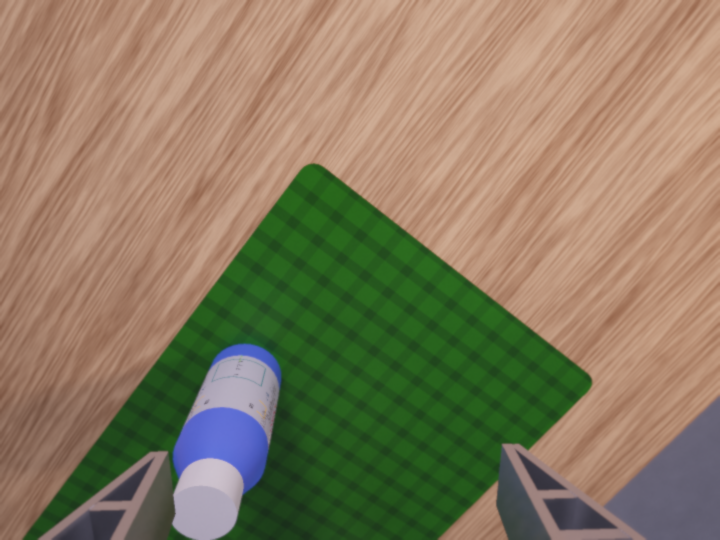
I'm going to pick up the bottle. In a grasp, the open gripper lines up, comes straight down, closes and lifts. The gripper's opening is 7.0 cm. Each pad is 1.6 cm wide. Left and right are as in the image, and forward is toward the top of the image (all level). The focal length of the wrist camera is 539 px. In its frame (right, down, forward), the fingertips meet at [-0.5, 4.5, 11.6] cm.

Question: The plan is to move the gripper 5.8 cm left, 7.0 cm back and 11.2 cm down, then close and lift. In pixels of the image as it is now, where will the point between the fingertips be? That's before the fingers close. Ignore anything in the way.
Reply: [208, 443]

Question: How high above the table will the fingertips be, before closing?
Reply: 9.0 cm

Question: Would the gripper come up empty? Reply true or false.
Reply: true
